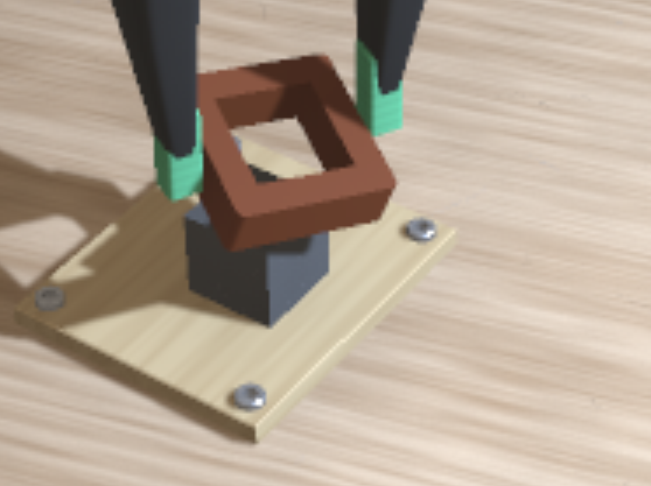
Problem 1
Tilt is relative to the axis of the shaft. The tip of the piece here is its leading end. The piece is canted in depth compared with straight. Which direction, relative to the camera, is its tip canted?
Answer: Away from the camera
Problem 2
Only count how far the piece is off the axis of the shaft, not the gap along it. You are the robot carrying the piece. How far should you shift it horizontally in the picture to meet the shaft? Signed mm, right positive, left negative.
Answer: -3.3 mm
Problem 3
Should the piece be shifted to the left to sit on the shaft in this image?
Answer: Yes
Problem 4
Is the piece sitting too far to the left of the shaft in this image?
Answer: No
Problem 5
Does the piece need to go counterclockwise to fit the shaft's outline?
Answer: Yes
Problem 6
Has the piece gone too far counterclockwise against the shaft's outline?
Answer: No
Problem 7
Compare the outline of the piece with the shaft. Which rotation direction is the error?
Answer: Clockwise
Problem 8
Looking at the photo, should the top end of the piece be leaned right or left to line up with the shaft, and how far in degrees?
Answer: Left, 16.2°
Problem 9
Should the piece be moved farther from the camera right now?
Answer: Yes
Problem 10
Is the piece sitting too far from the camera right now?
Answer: No
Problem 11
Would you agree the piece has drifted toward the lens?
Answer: Yes
